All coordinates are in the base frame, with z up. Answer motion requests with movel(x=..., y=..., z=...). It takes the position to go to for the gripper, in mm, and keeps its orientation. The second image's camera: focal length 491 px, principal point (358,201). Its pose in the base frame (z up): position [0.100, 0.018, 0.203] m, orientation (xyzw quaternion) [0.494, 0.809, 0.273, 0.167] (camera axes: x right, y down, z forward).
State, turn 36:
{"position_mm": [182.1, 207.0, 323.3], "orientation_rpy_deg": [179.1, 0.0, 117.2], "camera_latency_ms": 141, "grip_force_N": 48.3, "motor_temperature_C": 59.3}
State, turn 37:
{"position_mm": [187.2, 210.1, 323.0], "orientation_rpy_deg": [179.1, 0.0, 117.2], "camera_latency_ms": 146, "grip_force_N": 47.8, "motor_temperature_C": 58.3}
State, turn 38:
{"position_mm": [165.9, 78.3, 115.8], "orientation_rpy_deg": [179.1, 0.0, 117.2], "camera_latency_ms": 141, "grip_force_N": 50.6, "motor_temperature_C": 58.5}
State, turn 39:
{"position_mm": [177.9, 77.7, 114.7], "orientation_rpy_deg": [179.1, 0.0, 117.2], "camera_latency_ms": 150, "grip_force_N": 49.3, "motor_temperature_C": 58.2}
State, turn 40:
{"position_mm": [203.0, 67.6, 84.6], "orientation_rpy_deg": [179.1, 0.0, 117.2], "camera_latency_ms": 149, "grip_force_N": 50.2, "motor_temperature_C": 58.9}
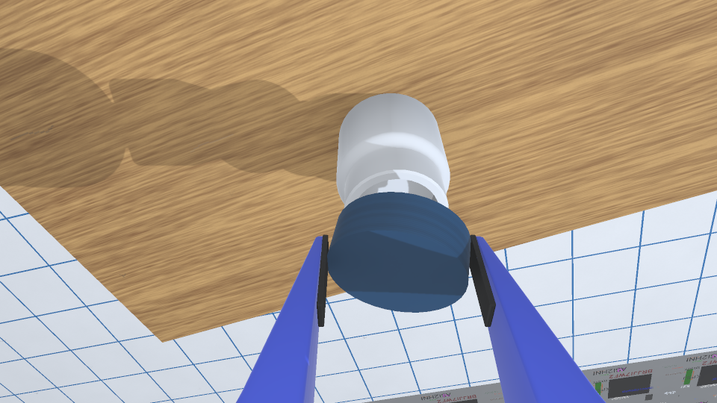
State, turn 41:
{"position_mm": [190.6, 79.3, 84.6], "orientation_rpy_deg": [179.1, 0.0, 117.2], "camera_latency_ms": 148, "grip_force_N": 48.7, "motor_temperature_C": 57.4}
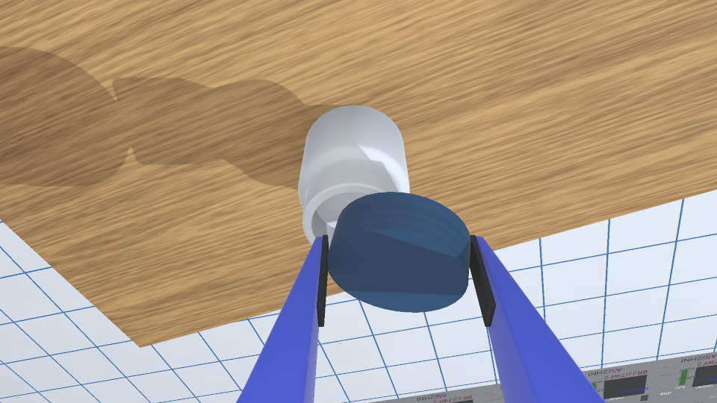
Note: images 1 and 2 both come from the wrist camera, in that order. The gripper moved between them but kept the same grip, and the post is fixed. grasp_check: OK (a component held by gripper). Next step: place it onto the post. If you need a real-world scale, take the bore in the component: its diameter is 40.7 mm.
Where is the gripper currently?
[190.6, 79.3, 84.6]
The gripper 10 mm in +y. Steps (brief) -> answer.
Now at [190.6, 79.3, 84.6]
Move by [0.0, 10.0, 0.0]
x: 190.6 + 0.0 = 190.6
y: 79.3 + 10.0 = 89.3
z: 84.6 + 0.0 = 84.6
Final answer: movel(x=190.6, y=89.3, z=84.6)
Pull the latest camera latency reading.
148 ms
